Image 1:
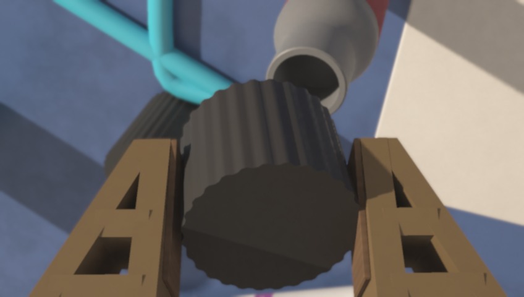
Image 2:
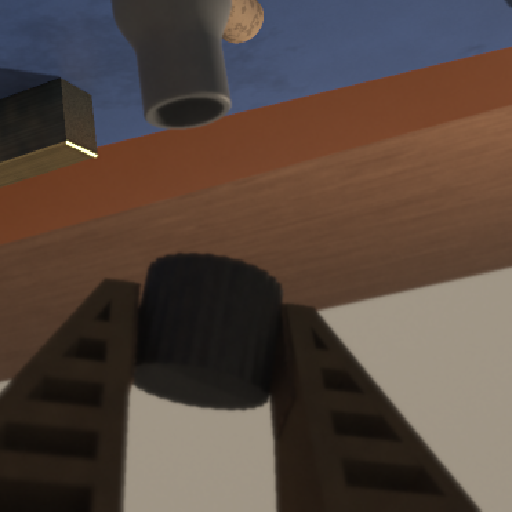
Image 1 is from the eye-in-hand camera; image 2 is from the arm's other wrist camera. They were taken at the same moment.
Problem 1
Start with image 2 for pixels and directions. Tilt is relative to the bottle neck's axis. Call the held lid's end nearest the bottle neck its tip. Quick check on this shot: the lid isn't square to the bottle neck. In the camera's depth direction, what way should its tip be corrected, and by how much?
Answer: Toward the camera, 11°

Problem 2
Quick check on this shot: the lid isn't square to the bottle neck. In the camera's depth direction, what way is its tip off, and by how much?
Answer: Away from the camera, 11°

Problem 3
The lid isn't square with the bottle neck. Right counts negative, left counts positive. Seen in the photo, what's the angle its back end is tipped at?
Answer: 18°

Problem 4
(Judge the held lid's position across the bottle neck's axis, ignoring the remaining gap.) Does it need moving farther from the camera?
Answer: No.

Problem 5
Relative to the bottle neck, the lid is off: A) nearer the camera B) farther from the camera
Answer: B

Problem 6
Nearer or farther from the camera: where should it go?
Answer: nearer
